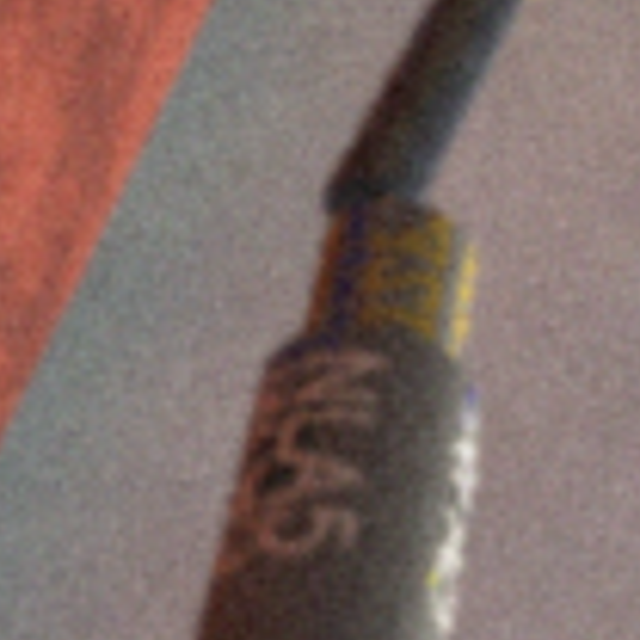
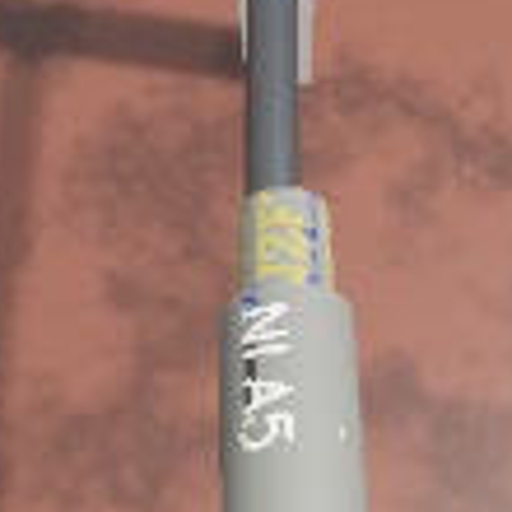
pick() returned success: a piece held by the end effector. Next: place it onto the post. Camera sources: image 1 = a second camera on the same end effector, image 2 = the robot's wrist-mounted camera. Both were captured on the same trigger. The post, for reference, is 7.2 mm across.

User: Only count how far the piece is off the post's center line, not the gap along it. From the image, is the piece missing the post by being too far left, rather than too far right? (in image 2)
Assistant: No
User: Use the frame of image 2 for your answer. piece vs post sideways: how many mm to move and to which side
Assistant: 1 mm, left
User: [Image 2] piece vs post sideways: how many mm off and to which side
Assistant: 1 mm, right
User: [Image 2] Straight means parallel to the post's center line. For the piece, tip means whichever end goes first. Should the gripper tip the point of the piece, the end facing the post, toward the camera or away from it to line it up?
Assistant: Toward the camera
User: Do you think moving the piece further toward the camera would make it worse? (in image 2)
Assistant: Yes
